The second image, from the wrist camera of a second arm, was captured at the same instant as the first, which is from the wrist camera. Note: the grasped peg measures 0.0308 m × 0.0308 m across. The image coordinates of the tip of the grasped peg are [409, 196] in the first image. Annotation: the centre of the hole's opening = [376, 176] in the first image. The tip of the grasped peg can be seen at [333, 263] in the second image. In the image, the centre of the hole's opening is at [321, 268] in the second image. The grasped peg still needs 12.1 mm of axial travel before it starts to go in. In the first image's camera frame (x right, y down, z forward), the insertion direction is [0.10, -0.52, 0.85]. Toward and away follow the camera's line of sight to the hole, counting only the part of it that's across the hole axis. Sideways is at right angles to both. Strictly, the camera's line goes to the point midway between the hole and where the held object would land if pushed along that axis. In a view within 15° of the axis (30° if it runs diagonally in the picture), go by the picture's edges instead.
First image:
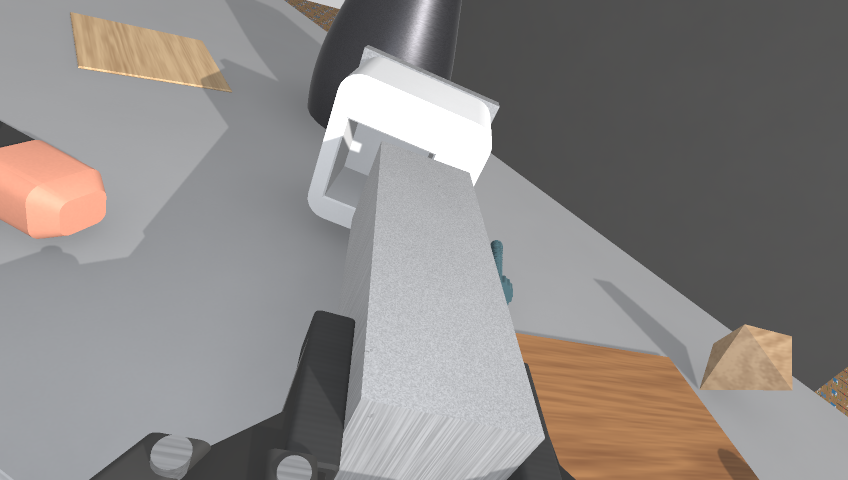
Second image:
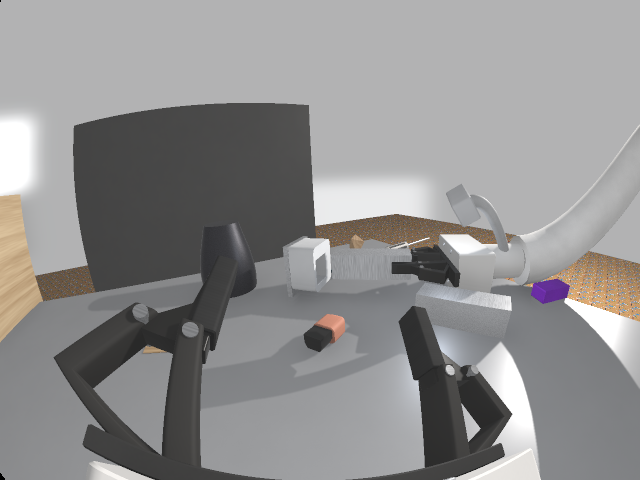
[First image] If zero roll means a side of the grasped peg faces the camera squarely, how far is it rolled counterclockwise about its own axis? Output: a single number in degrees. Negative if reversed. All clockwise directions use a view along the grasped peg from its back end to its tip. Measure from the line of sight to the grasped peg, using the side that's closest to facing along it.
-23
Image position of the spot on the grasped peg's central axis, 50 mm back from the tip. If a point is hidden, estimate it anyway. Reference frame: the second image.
[373, 263]
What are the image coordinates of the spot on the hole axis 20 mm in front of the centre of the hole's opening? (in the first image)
[365, 200]
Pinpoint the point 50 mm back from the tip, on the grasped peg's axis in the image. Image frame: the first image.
[413, 292]
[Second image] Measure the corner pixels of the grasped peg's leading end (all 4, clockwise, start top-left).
[335, 248], [336, 270], [332, 279], [331, 255]
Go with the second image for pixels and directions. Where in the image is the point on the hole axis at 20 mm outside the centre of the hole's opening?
[336, 270]
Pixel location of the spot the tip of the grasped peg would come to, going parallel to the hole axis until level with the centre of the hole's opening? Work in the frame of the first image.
[413, 181]
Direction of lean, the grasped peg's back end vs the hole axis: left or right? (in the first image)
right
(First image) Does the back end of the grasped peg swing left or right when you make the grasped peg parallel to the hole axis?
left
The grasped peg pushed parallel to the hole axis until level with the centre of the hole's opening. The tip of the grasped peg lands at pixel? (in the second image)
[325, 262]
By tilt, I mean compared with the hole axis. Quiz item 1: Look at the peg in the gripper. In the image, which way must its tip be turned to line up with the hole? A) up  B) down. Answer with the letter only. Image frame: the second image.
A
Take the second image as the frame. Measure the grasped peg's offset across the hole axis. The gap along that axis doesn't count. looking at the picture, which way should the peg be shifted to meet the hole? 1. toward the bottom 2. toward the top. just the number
1
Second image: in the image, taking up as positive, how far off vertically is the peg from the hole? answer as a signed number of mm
+8.1 mm
